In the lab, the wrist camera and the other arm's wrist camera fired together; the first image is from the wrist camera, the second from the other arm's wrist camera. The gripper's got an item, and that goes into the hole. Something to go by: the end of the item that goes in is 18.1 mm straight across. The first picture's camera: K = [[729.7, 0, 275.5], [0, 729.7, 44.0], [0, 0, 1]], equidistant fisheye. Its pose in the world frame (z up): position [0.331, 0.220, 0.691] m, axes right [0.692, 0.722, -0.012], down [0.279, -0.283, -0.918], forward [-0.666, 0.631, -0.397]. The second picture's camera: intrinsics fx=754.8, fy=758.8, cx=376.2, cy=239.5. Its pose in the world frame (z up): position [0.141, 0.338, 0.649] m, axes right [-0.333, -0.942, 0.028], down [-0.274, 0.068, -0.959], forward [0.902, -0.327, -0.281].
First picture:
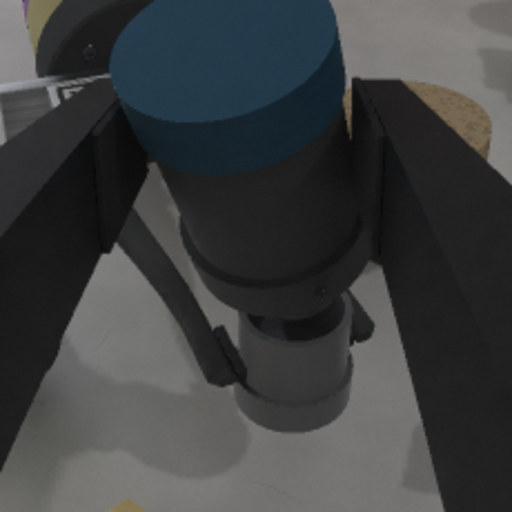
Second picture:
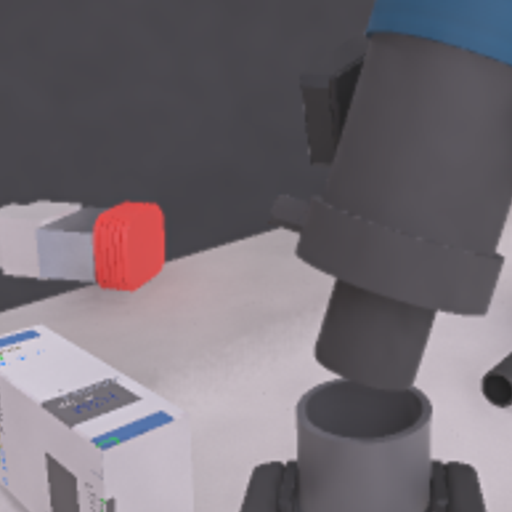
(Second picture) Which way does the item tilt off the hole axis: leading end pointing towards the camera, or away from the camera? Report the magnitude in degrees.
10 deg towards
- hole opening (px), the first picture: [295, 306]
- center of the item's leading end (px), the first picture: [297, 282]
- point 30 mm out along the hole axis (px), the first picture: [299, 187]
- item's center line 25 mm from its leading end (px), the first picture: [273, 208]
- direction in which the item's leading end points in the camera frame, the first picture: [0.19, 0.76, 0.62]
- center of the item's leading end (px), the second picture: [362, 369]
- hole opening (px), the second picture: [364, 406]
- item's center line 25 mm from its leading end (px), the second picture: [406, 231]
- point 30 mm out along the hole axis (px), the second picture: [363, 241]
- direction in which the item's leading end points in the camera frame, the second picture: [-0.30, 0.95, 0.10]
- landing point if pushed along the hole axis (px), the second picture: [362, 406]
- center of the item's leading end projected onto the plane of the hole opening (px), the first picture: [296, 307]
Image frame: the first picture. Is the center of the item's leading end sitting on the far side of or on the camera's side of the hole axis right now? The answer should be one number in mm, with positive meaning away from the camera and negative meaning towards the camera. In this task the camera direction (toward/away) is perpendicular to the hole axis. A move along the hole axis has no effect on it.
-0.1
